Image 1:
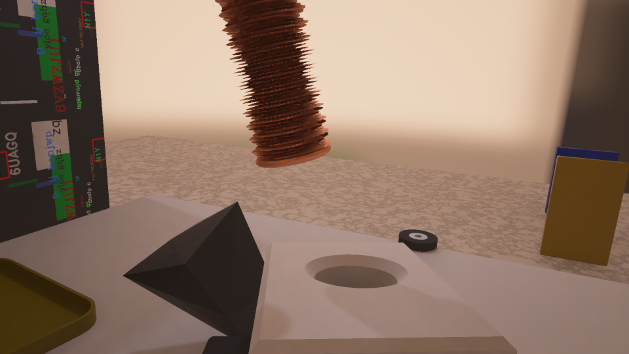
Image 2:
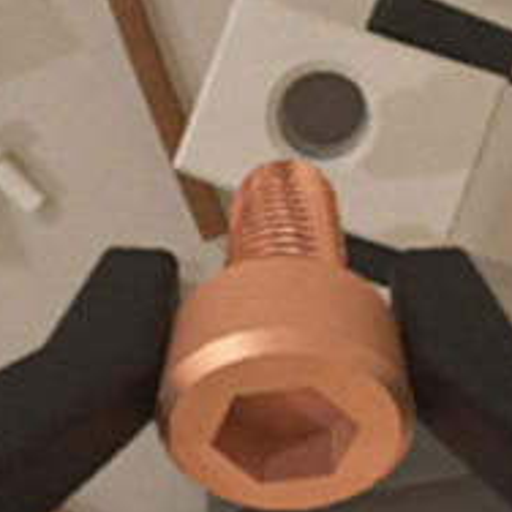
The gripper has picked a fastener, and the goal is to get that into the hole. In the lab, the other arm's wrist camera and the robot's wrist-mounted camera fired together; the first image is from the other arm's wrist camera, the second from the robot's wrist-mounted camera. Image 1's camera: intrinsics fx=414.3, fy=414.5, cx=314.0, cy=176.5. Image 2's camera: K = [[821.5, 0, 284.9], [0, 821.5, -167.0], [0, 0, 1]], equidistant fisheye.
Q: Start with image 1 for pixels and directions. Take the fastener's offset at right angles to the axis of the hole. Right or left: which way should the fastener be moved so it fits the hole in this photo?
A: right
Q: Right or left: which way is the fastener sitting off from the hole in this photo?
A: left
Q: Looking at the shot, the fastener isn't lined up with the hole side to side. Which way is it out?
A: Left
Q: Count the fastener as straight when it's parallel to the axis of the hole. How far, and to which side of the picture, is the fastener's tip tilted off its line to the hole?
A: 12° to the right
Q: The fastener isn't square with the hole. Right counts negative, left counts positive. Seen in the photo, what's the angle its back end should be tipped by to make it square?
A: -12°
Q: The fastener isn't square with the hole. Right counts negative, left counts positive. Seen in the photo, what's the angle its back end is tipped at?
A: 12°
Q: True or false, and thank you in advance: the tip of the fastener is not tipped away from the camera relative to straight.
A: False
